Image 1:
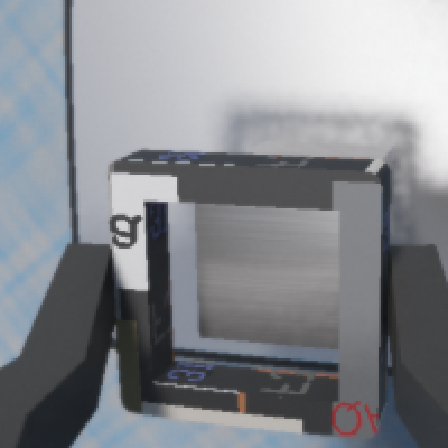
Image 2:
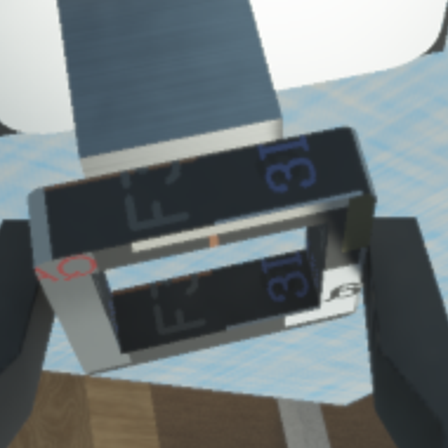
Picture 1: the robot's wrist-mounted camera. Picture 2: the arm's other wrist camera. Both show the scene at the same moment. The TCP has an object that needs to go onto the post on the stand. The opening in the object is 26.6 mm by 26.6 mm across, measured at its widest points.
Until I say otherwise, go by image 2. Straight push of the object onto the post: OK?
Yes. It's lined up and straight, so guide it straight on.
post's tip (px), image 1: [274, 267]
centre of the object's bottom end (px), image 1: [258, 282]
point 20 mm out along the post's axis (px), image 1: [235, 311]
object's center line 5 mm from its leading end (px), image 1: [248, 293]
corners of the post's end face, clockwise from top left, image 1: [194, 182], [357, 190], [355, 350], [199, 337]
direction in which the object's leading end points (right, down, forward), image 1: [0.19, -0.13, 0.97]
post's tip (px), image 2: [189, 185]
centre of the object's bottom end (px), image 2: [203, 227]
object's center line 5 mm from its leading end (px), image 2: [211, 263]
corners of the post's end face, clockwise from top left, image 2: [79, 158], [283, 118], [281, 207], [106, 244]
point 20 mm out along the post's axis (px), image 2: [220, 333]
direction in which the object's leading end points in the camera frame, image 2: [-0.24, -0.81, 0.53]
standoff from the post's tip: 6.3 mm
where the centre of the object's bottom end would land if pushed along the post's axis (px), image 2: [194, 183]
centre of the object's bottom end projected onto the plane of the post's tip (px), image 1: [270, 269]
